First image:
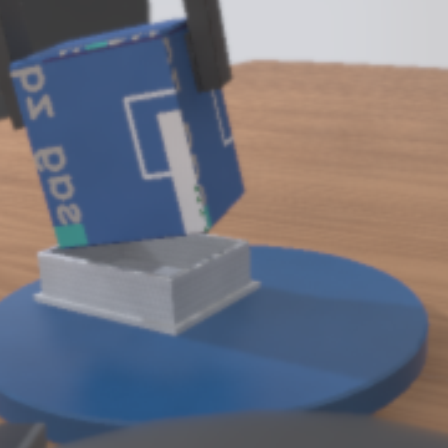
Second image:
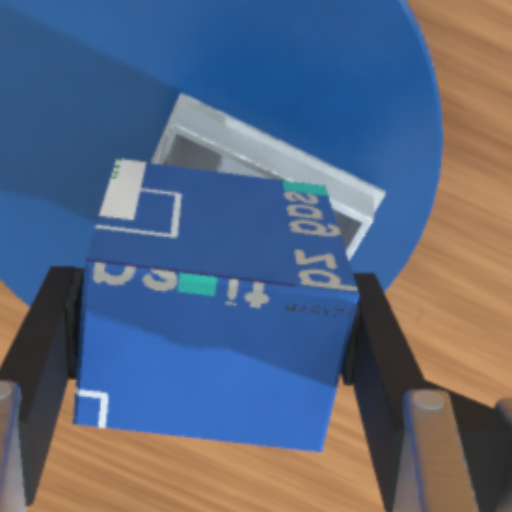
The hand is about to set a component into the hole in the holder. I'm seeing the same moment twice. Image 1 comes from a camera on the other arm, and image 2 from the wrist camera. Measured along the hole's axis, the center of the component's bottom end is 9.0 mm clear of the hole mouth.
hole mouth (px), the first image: (142, 246)
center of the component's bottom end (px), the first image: (154, 222)
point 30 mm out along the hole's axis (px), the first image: (135, 152)
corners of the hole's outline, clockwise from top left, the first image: (45, 251), (120, 222), (240, 241), (169, 276)
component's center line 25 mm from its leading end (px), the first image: (134, 143)
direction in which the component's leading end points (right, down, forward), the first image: [0.21, 0.92, 0.34]
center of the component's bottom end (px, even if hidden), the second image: (211, 239)
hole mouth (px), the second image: (239, 238)
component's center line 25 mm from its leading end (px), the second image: (211, 285)
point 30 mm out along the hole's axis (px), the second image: (220, 296)
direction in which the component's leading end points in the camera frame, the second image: [0.01, -0.46, 0.89]
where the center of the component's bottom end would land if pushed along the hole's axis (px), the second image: (218, 223)
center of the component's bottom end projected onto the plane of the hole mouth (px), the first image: (156, 250)
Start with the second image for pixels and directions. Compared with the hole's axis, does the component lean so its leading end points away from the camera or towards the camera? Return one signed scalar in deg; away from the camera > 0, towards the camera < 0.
5
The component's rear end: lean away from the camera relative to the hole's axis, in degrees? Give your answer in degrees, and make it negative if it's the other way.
-5
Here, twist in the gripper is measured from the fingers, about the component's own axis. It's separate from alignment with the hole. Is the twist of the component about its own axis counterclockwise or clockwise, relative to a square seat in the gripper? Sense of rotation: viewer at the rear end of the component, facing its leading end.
clockwise
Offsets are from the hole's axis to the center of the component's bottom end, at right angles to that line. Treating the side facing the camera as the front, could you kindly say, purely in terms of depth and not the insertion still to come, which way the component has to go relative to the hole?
Toward the back
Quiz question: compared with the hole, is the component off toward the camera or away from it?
Toward it
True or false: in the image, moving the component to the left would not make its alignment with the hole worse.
False
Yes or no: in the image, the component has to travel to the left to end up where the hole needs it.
No
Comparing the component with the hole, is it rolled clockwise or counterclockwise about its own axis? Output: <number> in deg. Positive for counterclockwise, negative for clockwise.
16
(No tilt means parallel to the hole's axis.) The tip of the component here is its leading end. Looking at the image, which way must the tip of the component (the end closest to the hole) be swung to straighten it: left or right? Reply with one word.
right
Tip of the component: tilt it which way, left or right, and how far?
8° to the right
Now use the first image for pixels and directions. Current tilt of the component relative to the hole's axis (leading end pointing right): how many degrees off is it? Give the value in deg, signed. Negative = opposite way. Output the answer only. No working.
10
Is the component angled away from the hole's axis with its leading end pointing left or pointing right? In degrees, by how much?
10° right
